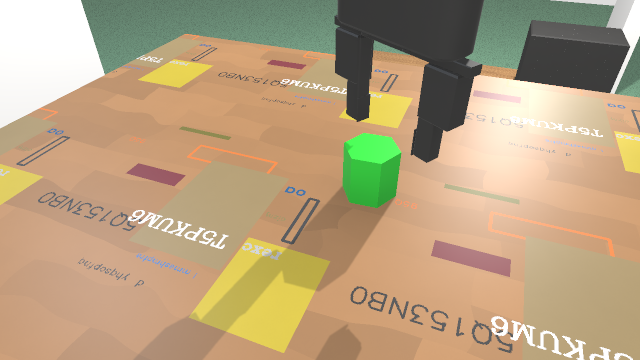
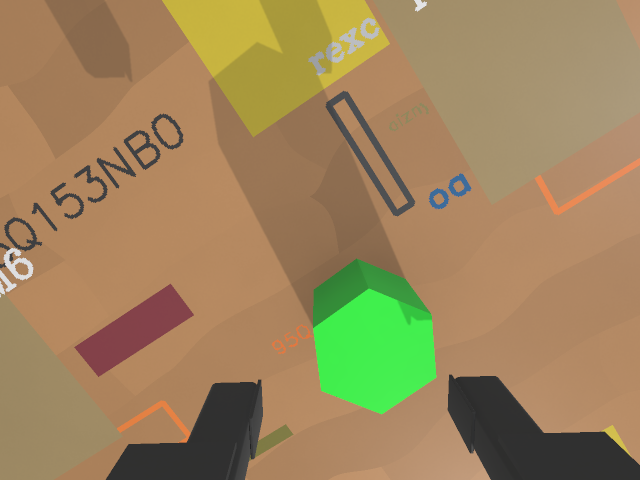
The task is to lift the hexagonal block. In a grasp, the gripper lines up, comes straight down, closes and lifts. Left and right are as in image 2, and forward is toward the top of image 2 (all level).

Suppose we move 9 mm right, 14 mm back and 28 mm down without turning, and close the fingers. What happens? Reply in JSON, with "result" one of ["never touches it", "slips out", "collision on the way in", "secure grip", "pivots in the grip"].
{"result": "slips out"}
